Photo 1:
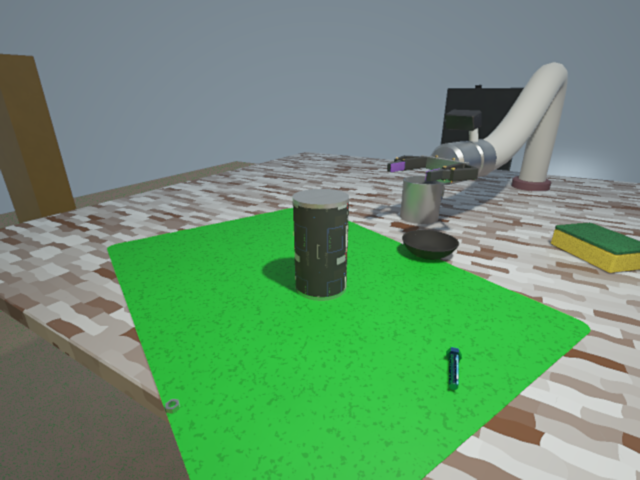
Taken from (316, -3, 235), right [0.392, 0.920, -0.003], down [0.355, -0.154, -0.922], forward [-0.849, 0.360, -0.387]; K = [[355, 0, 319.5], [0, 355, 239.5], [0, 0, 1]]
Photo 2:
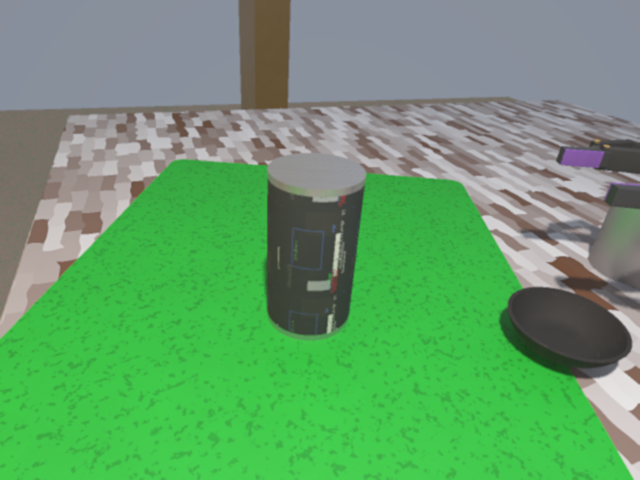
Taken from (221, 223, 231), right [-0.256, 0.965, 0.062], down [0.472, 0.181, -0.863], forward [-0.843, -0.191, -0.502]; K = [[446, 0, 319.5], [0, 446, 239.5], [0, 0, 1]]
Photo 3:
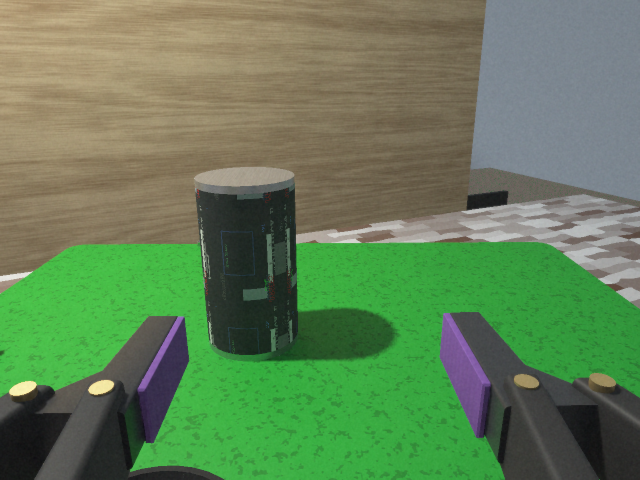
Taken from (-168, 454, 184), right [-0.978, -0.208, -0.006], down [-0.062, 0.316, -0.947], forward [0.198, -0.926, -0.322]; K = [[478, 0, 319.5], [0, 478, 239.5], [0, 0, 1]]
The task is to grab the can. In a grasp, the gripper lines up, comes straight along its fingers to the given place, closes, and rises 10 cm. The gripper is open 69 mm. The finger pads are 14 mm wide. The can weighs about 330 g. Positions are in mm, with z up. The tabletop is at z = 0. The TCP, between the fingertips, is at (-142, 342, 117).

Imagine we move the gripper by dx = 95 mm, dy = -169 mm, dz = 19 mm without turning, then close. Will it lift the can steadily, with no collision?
No.

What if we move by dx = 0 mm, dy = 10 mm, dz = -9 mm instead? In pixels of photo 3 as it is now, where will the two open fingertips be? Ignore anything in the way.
(172, 389) and (439, 385)

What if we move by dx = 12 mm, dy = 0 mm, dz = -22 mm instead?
(155, 401) and (391, 397)

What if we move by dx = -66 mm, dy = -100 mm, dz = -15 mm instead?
(431, 270) and (584, 268)

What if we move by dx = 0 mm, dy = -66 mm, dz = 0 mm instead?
(264, 254) and (436, 252)

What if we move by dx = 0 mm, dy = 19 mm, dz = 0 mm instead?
(150, 378) and (443, 374)

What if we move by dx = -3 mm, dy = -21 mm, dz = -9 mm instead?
(229, 329) and (446, 327)

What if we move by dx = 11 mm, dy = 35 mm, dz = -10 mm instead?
(69, 455) and (389, 450)
